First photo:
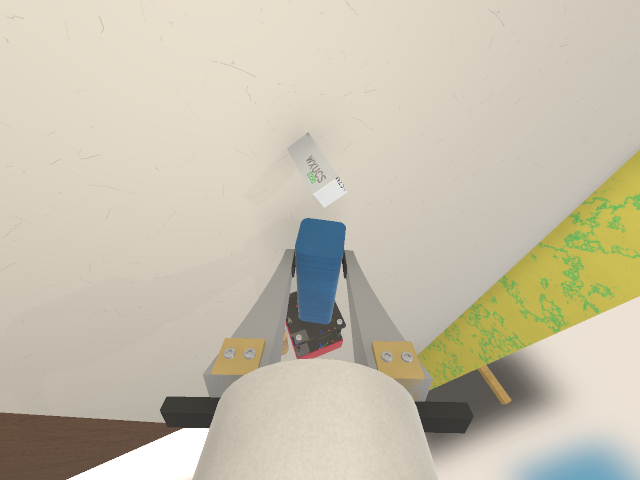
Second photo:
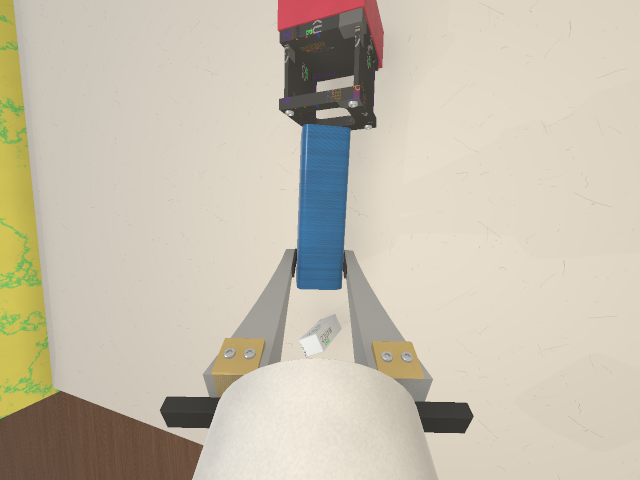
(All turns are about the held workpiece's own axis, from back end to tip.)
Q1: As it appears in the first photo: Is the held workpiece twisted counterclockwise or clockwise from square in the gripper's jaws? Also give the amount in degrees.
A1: clockwise, 7°
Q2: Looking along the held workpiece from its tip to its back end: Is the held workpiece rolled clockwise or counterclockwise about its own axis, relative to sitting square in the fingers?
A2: counterclockwise
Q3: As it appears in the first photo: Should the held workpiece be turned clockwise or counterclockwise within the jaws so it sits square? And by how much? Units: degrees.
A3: counterclockwise, 7°
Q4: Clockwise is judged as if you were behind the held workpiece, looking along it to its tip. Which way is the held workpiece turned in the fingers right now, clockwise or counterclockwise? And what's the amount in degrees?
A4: clockwise, 7°
